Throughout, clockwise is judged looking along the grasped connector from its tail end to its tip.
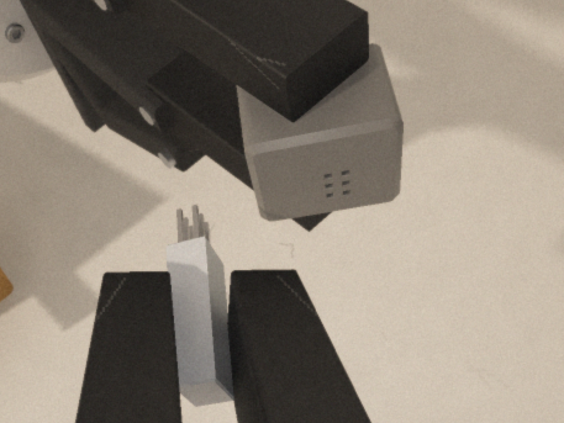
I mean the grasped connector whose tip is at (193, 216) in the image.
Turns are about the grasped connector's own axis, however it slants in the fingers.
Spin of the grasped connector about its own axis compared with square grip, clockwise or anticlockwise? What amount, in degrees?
23.6° anticlockwise
